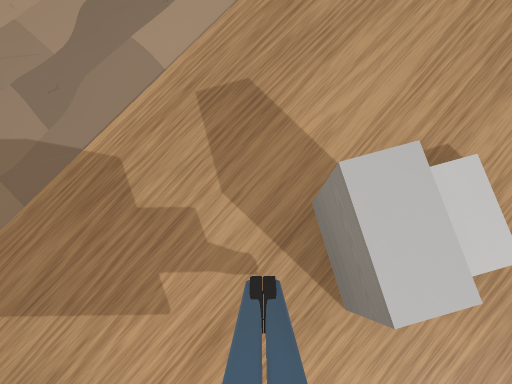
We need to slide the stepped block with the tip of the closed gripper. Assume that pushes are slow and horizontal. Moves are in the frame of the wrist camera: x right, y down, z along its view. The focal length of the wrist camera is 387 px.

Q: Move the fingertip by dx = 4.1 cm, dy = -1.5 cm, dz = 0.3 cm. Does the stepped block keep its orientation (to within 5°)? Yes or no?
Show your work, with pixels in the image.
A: The push goes from (262, 283) to (350, 249).
In the image, it goes mostly right.
The center of mass is at (392, 235). Projected to the push's height, it's at (380, 239).
The push's line passes through the center of mass.
Pushing right, through the center of mass, slides it with almost no turn.
Answer: Yes

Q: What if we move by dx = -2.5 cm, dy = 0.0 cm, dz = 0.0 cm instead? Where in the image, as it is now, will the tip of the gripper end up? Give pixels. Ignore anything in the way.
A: (209, 283)

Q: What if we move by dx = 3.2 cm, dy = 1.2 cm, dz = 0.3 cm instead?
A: (330, 306)

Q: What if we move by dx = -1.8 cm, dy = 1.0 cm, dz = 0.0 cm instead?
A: (224, 305)
